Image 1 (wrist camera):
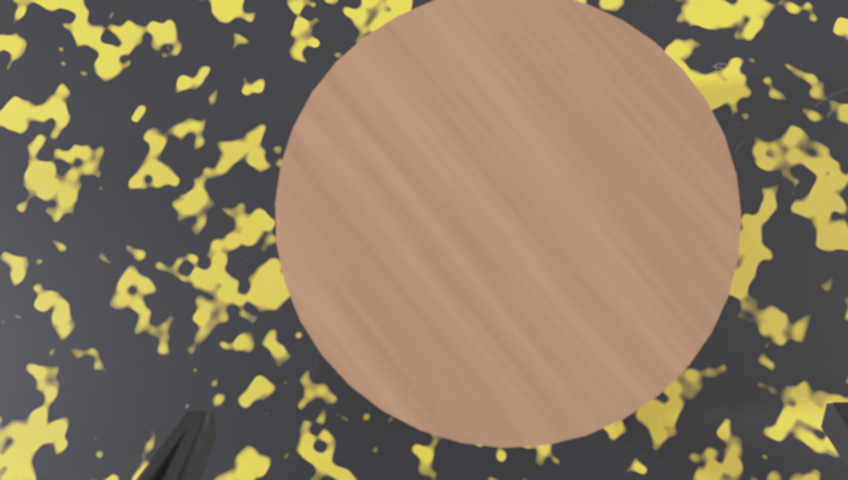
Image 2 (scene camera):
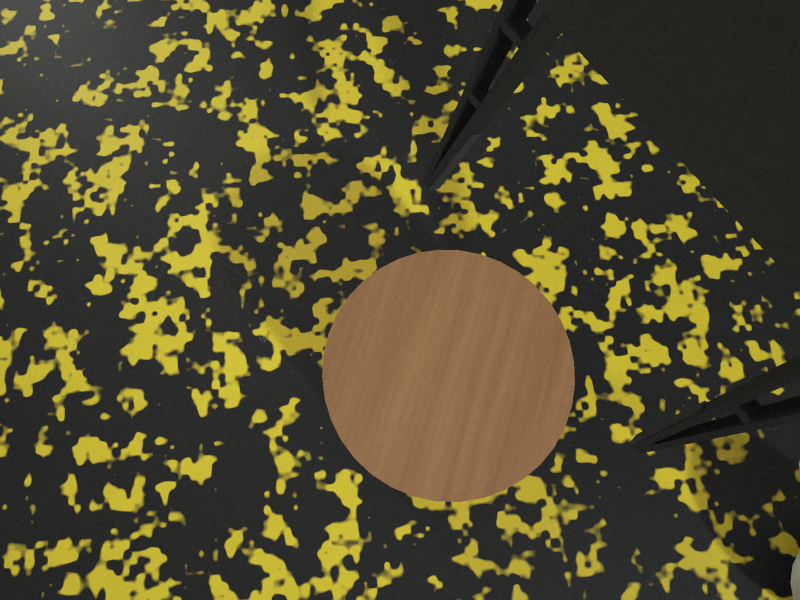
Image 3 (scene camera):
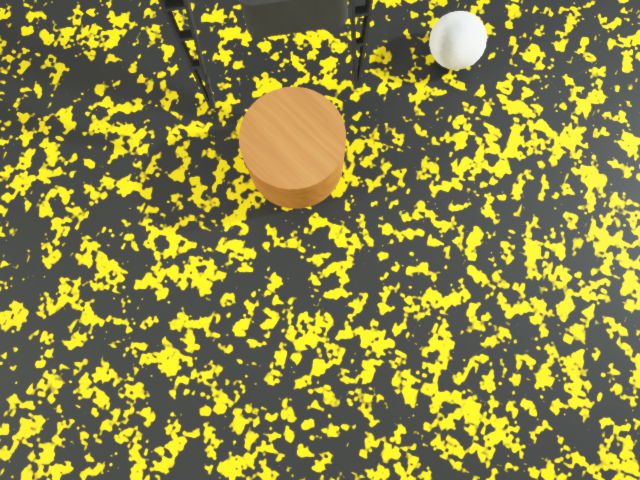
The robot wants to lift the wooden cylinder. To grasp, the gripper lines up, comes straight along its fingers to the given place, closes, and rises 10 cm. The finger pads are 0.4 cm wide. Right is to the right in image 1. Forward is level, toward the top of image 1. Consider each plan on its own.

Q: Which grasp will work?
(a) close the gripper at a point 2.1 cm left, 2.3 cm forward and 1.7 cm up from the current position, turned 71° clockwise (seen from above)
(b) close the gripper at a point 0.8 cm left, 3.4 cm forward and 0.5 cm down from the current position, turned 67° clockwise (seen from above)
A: (b)
